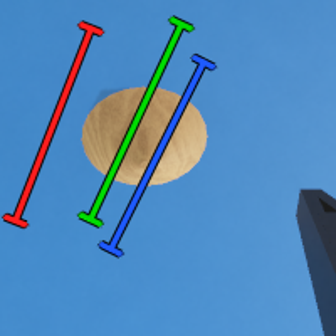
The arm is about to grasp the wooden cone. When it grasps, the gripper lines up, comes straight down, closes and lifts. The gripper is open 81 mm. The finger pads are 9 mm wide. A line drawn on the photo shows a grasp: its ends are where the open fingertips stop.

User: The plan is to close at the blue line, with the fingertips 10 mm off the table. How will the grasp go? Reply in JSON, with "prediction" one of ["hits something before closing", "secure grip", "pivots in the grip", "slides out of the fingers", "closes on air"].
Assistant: {"prediction": "slides out of the fingers"}
